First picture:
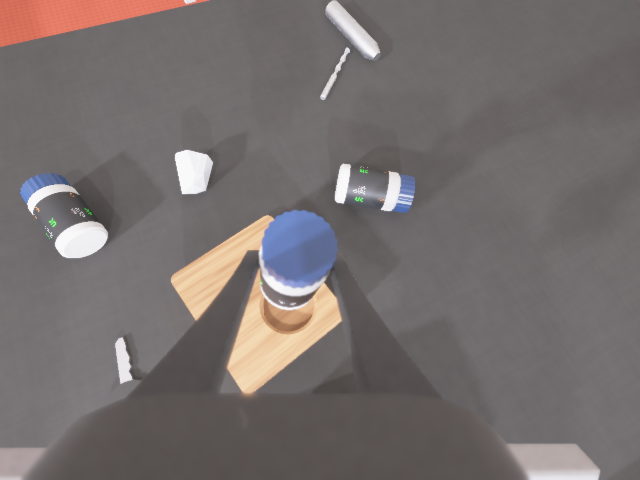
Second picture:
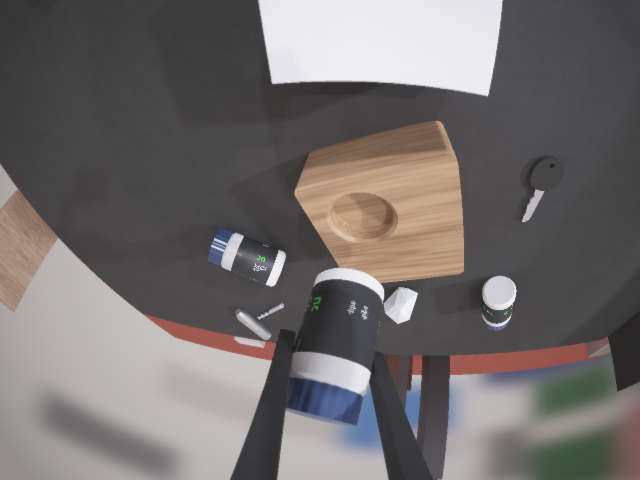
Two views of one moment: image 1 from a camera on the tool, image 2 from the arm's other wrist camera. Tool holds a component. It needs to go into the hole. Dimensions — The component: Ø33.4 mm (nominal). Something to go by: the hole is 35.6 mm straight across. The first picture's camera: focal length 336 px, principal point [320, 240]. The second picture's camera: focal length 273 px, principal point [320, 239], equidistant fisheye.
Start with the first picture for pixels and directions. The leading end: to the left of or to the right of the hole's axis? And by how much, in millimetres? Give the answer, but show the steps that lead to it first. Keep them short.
Leading end at [289, 281], hole at [288, 304]
Gap along the axis ≈ 38.3 mm
Pushed straight in, it lands at [289, 294]
Its miss has a component of 0.3 px right
Scale that way ≈ 1.46 px/mm
Offset = 0.3 / 1.46 = 0.2 mm
So: right, 0.2 mm
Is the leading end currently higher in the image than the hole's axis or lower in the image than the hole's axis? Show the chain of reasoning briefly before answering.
Leading end at [289, 281], hole at [288, 304]
Gap along the axis ≈ 38.3 mm
Pushed straight in, it lands at [289, 294]
Its miss has a component of 9.5 px toward the top of the picture
Scale that way ≈ 1.45 px/mm
Offset = 9.5 / 1.45 = 6.6 mm
So: higher
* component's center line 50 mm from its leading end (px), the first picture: [297, 254]
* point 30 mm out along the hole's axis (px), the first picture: [288, 295]
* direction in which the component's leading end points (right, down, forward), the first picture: [-0.16, 0.35, 0.92]
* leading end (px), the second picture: [350, 286]
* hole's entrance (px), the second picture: [361, 220]
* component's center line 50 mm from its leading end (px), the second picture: [324, 388]
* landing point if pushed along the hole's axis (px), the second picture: [357, 227]
